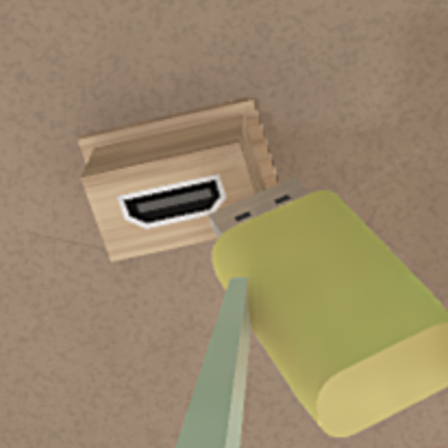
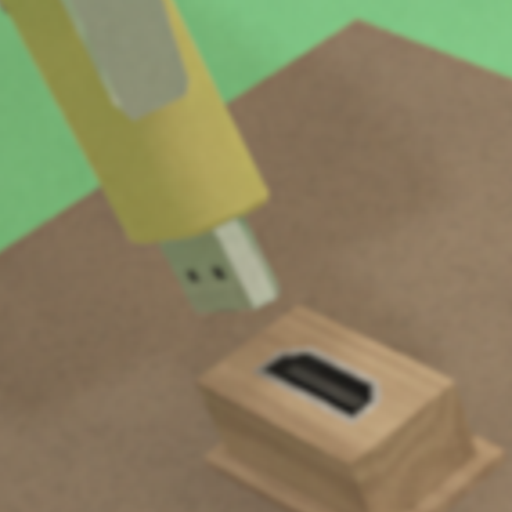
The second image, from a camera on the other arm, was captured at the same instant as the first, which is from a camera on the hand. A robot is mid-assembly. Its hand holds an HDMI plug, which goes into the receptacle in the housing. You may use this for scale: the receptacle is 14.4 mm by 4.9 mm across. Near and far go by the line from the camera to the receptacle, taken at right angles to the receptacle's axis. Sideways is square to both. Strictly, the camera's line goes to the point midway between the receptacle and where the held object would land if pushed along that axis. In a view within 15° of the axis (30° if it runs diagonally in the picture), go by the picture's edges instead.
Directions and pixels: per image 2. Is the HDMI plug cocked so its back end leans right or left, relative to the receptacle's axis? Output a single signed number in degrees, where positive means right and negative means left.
-5
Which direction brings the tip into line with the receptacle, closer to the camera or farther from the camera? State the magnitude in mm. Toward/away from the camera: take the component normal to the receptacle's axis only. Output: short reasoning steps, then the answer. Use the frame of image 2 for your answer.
Image 2: tip at [243, 303], receptacle at [323, 381]
Image 1: tip at [255, 207], receptacle at [173, 203]
Let g be the gap along the axis, d the offset away from image 2's camera, and s the offset to the right in image 2
s ≈ -4.6 mm
In image 2 it looks 10.0 mm out along the axis: 0.81 g + 0.59 d + 0.01 s = 10.0
In image 1 it looks 11.5 mm across the axis (right is positive): 1.0 d + 0.02 s = 11.5
Solving: g = 4.0 mm, d = 11.6 mm
=> closer, 11.6 mm
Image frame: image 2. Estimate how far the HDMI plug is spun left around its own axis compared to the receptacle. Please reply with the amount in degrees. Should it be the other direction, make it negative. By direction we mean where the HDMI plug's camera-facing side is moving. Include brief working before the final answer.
Across its tip, its midline runs from [225, 312] to [260, 294]
Matched to the receptacle, that would run from [226, 312] to [260, 294]
So it's rolled about 1° left
=> +1
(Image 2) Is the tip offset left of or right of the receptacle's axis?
left
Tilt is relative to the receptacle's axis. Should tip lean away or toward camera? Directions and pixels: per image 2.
away
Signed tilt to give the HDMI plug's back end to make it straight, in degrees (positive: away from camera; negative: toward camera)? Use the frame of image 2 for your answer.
-24°
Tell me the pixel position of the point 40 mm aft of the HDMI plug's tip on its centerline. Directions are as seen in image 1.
[382, 364]
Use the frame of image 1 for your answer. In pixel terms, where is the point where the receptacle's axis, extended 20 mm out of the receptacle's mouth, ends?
[154, 276]
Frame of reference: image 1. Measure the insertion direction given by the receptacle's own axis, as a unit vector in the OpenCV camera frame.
[0.00, -0.35, 0.94]
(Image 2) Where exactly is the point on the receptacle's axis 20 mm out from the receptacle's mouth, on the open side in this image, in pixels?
[258, 217]
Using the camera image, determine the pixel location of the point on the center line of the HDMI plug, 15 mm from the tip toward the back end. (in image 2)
[171, 166]
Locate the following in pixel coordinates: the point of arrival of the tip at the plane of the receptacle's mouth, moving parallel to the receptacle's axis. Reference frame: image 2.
[256, 334]
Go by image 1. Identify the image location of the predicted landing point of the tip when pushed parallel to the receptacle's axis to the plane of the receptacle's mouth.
[256, 193]
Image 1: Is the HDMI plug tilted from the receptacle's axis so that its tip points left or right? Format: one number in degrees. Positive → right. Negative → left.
-24
